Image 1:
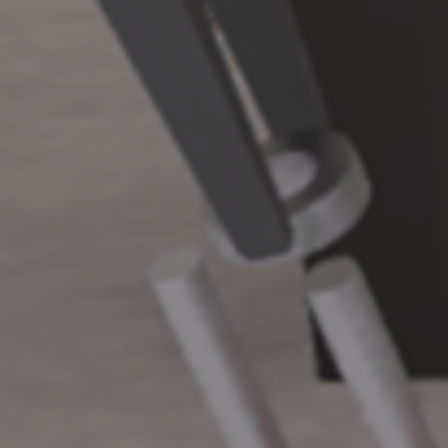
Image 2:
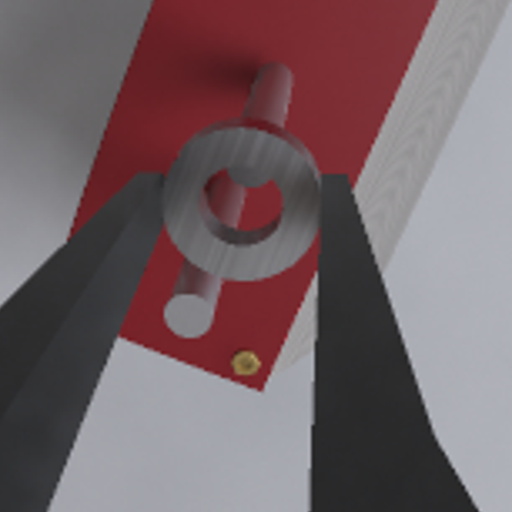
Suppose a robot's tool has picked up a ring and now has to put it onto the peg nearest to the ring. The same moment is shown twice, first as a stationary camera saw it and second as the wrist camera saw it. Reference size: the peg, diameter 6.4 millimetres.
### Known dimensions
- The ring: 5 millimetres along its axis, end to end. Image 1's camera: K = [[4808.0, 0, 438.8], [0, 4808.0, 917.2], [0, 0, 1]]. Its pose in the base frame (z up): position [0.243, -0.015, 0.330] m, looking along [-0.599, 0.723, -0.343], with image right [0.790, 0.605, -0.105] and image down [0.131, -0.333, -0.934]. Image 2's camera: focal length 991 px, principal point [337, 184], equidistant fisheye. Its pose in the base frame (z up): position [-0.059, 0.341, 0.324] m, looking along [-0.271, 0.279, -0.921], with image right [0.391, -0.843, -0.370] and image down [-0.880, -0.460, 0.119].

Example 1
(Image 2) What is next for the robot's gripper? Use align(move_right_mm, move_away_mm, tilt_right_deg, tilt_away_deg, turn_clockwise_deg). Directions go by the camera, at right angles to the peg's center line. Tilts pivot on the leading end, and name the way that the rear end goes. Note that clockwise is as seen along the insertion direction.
align(-0.3, -1.1, 0, 0, 0)
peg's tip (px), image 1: [330, 275]
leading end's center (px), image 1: [293, 217]
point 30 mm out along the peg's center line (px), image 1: [230, 50]
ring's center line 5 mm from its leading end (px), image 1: [277, 180]
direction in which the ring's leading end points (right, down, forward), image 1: [0.34, 0.72, 0.61]
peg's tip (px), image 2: [250, 163]
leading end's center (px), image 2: [245, 192]
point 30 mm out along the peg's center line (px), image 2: [225, 249]
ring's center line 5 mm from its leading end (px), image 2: [241, 205]
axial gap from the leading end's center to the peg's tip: 0.8 cm
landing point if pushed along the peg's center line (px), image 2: [250, 171]
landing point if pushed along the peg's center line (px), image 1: [320, 277]
